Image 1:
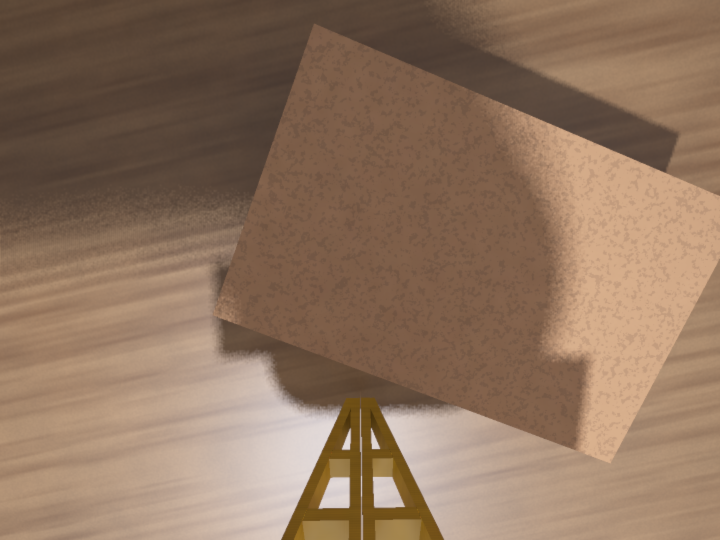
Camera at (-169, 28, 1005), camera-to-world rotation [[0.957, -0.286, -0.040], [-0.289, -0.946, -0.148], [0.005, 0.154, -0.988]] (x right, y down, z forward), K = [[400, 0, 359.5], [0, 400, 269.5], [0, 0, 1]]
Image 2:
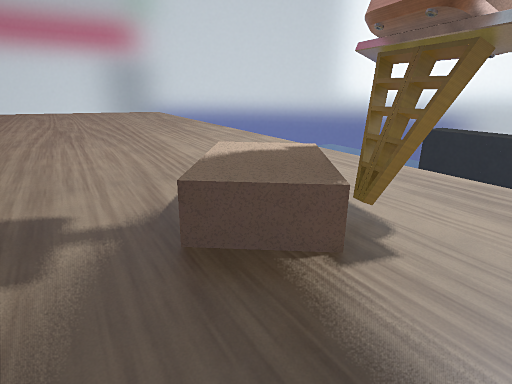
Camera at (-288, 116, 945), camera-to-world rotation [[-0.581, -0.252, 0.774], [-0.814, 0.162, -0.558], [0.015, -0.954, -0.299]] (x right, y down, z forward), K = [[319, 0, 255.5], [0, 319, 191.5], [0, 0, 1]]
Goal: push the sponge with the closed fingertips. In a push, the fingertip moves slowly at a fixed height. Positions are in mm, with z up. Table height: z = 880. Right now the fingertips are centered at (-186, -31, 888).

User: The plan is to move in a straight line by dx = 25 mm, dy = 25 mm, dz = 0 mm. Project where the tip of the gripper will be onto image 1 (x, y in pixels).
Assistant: (416, 309)

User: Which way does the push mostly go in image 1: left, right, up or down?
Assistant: up

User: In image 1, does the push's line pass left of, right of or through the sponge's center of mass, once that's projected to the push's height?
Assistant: Through it

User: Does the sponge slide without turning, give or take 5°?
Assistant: Yes.

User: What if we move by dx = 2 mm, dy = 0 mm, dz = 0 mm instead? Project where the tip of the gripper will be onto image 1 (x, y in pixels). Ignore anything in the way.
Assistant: (367, 404)

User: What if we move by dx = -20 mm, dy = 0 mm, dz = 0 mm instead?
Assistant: (299, 423)

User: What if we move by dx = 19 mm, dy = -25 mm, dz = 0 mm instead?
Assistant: (439, 461)
